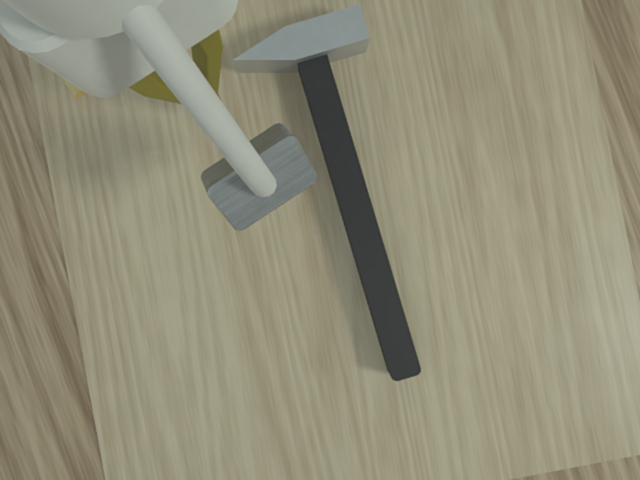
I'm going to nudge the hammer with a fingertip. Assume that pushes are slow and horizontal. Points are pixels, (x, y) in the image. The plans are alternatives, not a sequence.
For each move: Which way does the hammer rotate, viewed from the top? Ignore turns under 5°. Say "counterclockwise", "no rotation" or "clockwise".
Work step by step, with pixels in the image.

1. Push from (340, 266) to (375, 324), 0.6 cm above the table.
Center of mass: (318, 68)
Looking along the push, its line passes 6.3 cm right of the center of mass.
The fingertip meets that side 75° from head-on, so it slides along it, and the force ends up near the center of mass.
Answer: no rotation

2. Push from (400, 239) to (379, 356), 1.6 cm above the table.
Center of mass: (318, 68)
Looking along the push, its line passes 8.4 cm left of the center of mass.
Pushing on the left turns it clockwise.
Answer: clockwise

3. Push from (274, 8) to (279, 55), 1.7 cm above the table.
Center of mass: (318, 68)
Looking along the push, its line passes 2.8 cm right of the center of mass.
Pushing on the right turns it counterclockwise.
Answer: counterclockwise
